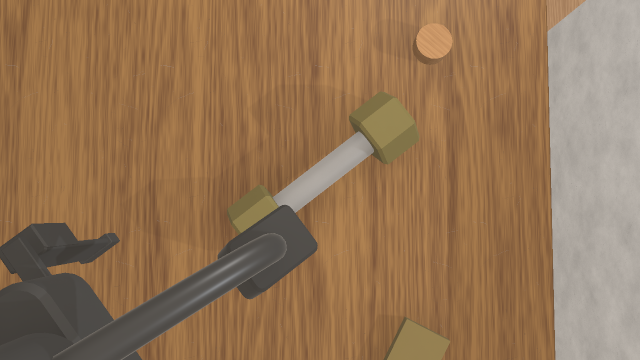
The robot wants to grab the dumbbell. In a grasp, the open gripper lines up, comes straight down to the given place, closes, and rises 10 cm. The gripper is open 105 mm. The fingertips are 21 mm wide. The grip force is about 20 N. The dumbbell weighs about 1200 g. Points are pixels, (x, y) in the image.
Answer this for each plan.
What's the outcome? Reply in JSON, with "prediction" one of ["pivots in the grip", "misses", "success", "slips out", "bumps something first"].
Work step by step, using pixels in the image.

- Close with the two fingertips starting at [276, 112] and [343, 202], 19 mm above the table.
Way in: clear.
The fingers overlap it by 18 mm from their tips.
Width at the pads: 24 mm
Once gripped, the pads press on it head-on.
Weight: about 1200 g
Center of mass: [323, 174], 1 mm horizontally from the middle of where it's gripped
The pads can hold that.
Answer: {"prediction": "success"}
